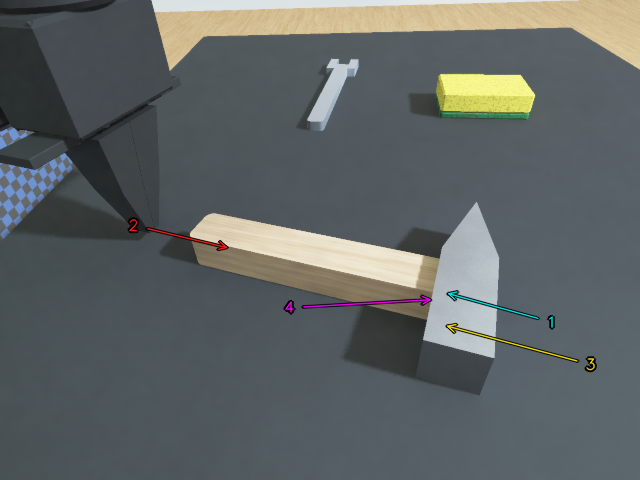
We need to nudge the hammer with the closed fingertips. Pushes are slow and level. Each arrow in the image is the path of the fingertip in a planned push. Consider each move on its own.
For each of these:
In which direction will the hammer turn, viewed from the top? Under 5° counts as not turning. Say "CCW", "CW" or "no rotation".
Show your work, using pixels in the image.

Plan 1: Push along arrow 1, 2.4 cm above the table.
Center of mass: (448, 292)
Path: (538, 318) to (448, 293)
Looking along the push, its line passes 0.9 cm left of the center of mass.
Pushing on the left turns it clockwise.
Answer: CW

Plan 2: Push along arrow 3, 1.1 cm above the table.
Center of mass: (448, 292)
Path: (577, 361) to (447, 326)
Looking along the push, its line passes 2.1 cm left of the center of mass.
Pushing on the left turns it clockwise.
Answer: CW

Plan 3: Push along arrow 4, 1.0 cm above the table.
Center of mass: (448, 292)
Path: (303, 306) to (429, 299)
The line of the push goes through the center of mass.
The fingertip meets that side 68° from head-on, so it slides along it, and the force ends up left of the center of mass.
That turns it clockwise.
Answer: CW
